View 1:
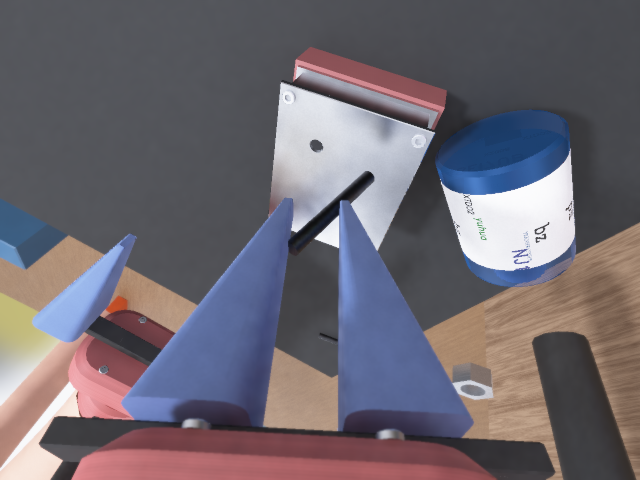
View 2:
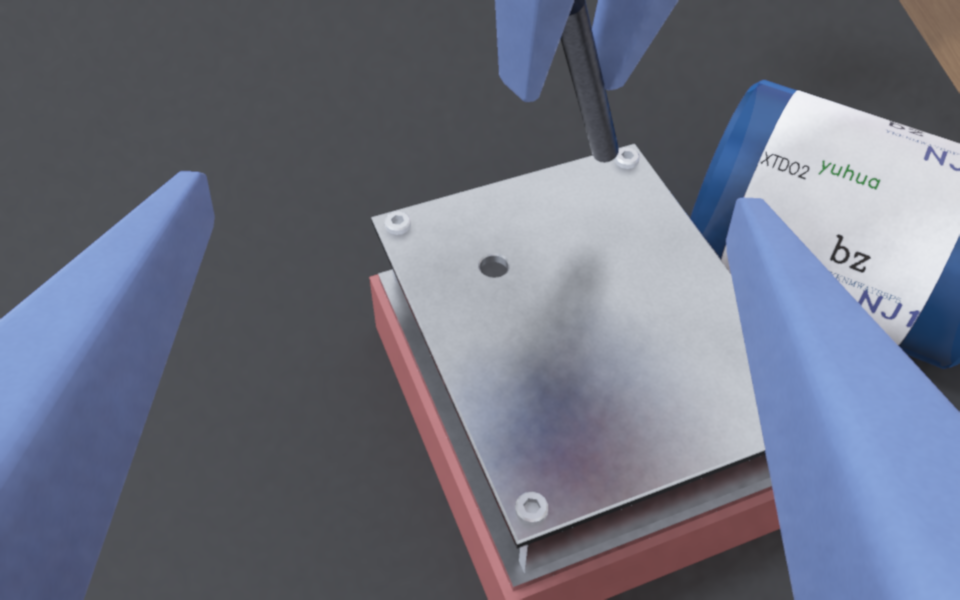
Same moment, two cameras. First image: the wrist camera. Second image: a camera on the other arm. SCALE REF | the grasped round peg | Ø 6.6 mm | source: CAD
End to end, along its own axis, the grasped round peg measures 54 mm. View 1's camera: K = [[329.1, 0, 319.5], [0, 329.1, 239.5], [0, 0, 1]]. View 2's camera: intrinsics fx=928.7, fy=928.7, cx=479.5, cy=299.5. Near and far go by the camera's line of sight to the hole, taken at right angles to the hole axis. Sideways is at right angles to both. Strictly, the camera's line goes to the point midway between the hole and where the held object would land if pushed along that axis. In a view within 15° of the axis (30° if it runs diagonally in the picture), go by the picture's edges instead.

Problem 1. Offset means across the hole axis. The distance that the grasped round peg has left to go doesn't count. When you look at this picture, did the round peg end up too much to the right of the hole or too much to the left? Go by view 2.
right

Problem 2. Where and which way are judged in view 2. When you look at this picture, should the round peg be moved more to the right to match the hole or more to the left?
left

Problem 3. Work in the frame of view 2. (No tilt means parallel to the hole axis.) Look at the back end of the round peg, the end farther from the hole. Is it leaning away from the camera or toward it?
Toward it

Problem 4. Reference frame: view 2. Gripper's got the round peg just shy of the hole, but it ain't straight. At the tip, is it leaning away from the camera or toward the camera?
Away

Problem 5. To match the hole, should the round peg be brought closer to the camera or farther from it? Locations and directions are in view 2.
Closer

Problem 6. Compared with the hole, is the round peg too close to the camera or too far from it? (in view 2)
Too far

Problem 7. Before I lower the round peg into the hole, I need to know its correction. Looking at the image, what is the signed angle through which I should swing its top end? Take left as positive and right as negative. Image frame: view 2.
-13°
